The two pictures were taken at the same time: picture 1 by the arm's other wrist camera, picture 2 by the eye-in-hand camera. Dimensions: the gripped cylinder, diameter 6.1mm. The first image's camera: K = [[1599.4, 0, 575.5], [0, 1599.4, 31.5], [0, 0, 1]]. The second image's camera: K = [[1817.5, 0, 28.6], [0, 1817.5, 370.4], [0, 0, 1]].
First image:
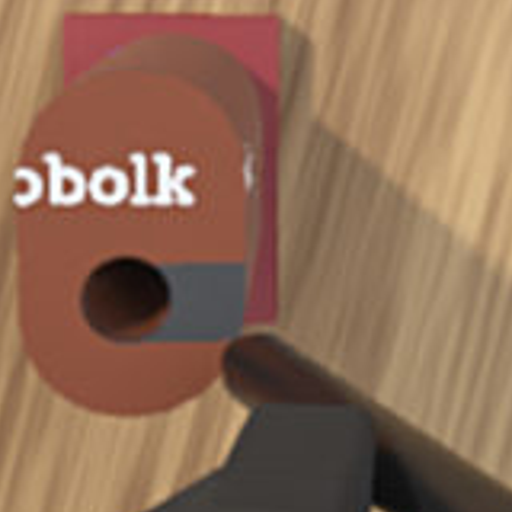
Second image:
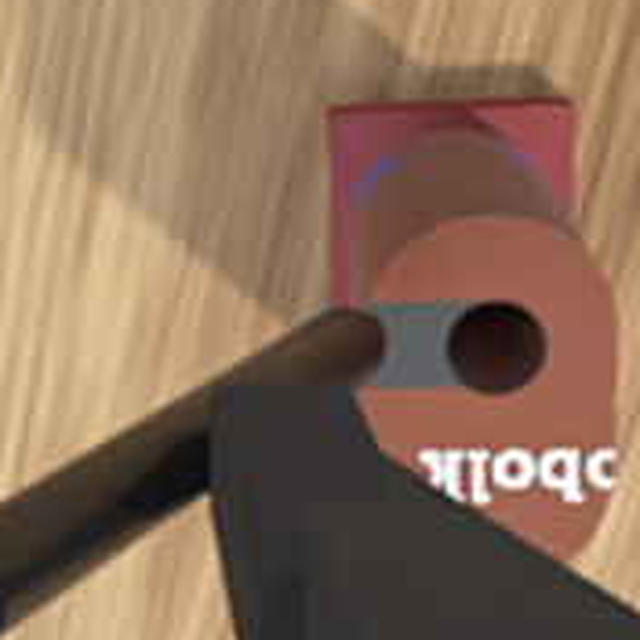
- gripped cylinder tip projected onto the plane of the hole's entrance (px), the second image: [362, 309]
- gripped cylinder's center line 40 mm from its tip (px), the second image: [87, 512]
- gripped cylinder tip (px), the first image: [240, 356]
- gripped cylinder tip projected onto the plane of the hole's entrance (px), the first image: [244, 334]
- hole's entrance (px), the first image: [126, 299]
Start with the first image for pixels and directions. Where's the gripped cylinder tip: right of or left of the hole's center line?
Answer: right
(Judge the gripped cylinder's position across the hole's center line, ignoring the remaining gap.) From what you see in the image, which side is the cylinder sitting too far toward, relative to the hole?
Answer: The right
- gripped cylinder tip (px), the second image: [365, 334]
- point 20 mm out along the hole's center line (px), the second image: [527, 435]
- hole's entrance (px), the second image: [496, 348]
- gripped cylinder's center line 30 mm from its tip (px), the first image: [406, 474]
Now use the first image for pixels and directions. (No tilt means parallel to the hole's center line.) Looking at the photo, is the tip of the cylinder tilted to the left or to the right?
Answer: To the left.
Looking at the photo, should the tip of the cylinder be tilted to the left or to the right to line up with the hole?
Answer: To the right.
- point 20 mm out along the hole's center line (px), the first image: [93, 366]
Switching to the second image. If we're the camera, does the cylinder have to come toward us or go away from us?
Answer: away from us
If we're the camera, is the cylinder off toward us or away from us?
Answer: toward us
